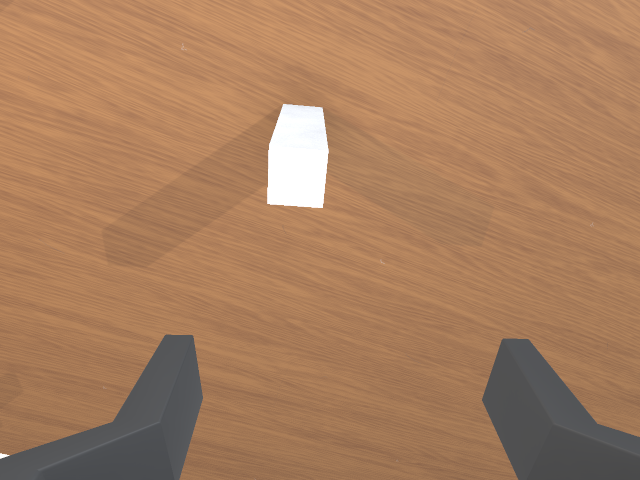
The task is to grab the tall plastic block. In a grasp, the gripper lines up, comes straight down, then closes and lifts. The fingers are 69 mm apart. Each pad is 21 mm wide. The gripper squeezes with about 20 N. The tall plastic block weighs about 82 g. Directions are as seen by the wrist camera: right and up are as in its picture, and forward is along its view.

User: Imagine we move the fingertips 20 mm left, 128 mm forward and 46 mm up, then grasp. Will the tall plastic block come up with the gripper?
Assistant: No.
